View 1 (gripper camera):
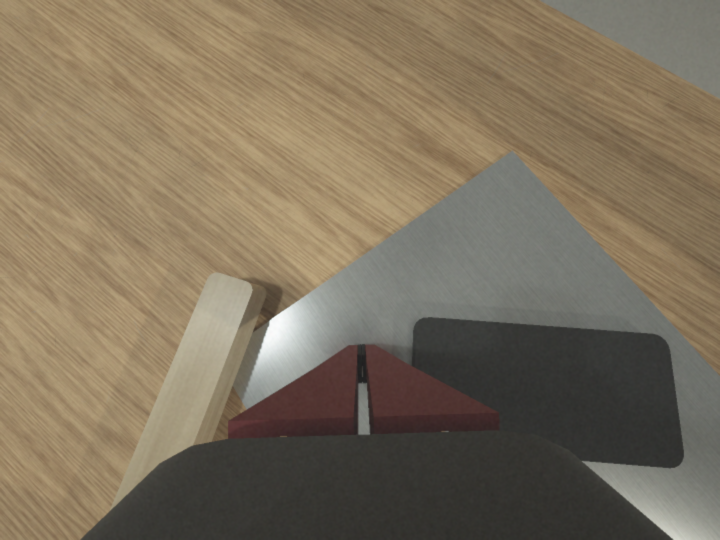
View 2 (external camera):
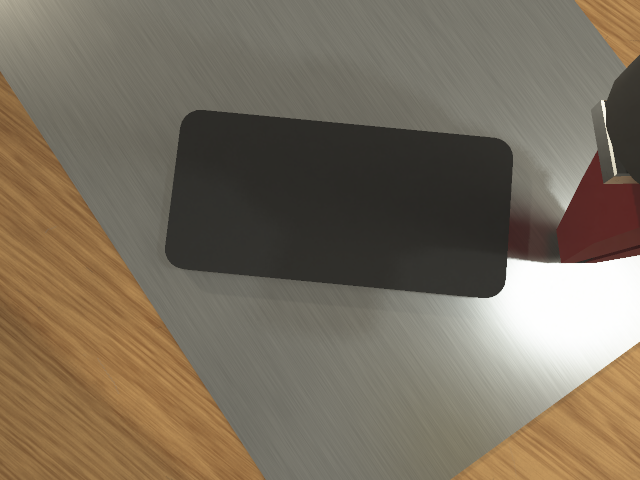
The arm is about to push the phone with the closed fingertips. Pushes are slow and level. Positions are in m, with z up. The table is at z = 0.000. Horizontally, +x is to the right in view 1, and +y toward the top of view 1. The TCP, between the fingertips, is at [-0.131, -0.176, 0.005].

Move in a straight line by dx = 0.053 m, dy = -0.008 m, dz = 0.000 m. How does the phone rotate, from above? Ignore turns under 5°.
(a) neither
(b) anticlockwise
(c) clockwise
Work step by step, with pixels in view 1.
The push goes from [361, 356] to [446, 370].
In view 1, it goes mostly right.
The center of mass is at [539, 386].
The push's line passes through the center of mass.
Pushing right, through the center of mass, slides it with almost no turn.
Answer: a

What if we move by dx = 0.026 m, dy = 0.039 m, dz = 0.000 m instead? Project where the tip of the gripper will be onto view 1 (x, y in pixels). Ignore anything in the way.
[401, 293]

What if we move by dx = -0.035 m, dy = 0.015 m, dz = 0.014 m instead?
[302, 332]
